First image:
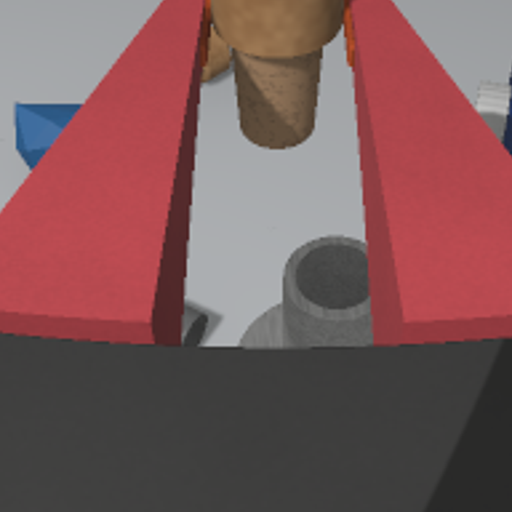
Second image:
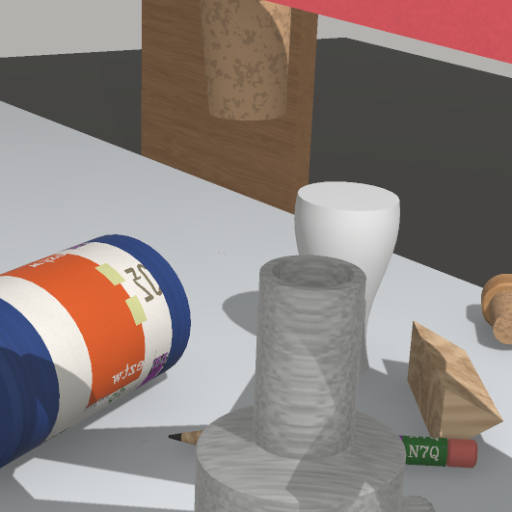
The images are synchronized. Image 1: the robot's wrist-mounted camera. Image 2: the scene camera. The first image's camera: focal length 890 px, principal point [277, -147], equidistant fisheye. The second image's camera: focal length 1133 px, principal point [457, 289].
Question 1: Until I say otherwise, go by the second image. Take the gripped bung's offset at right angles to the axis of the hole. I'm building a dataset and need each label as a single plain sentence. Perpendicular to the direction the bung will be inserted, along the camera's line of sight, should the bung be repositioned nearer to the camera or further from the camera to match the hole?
It should be repositioned further from the camera.

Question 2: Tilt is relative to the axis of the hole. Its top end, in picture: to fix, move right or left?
right

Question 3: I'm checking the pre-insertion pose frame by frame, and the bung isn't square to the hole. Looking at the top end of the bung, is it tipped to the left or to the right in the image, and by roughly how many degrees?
To the left, about 3°

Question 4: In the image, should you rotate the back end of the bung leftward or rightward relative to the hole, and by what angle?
Rightward, 3°

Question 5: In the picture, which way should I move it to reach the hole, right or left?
right

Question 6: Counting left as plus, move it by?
-15 mm
